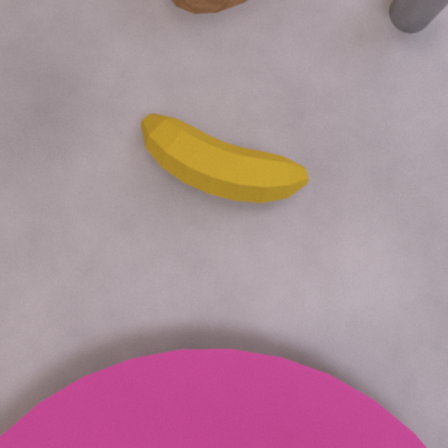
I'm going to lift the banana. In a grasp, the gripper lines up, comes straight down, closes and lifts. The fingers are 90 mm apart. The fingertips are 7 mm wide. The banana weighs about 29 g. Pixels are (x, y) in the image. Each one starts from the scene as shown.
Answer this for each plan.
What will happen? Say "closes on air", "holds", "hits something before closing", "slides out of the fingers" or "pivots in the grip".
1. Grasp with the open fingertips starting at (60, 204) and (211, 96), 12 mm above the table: slides out of the fingers
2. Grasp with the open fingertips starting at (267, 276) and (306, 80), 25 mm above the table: closes on air
